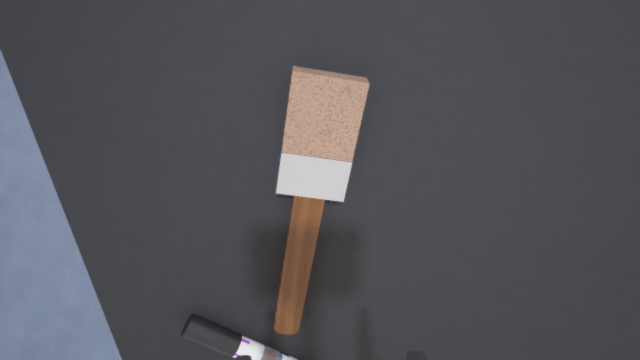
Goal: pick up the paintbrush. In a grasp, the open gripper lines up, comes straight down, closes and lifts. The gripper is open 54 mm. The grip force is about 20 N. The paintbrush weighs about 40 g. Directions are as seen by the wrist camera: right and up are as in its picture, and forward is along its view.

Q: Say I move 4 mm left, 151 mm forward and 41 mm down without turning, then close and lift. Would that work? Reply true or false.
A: false

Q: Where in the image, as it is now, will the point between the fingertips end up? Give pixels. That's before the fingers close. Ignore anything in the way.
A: (319, 322)

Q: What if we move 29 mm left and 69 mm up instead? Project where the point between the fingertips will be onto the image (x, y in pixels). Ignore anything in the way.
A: (246, 159)

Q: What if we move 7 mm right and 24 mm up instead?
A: (349, 287)
